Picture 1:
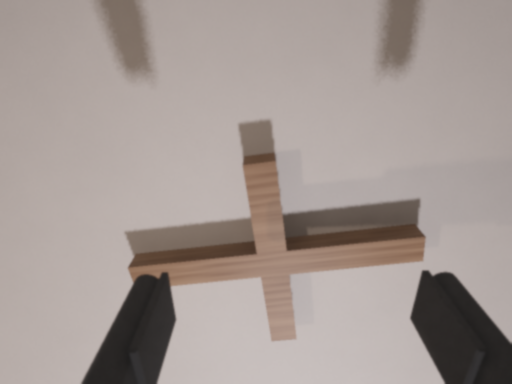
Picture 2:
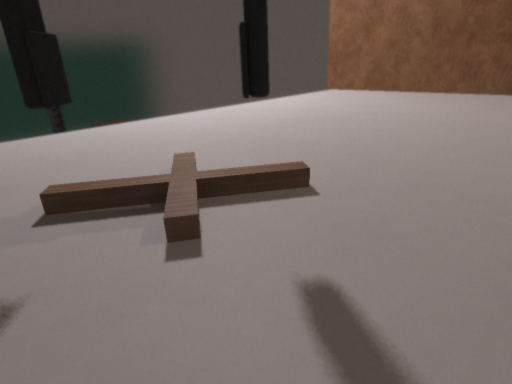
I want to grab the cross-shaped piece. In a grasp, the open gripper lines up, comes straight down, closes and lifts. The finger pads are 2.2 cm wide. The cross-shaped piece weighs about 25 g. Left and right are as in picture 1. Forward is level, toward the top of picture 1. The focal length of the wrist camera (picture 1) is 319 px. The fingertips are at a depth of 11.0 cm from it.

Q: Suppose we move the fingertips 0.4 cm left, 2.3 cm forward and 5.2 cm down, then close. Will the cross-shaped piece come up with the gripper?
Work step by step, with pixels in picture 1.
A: Open fingertips: (186, 177) and (366, 174)
Their height above the table: 0.4 cm
Way in: clear.
The fingers overlap it by 0.7 cm from their tips.
Width at the pads: 1.5 cm
Once gripped, the pads press on it head-on.
Weight: about 25 g
Center of mass: (273, 257), 4.6 cm horizontally from the middle of where it's gripped
The pads can hold that.
Answer: Yes.

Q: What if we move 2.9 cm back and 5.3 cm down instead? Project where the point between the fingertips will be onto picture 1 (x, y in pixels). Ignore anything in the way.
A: (281, 265)

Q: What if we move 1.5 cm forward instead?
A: (295, 260)
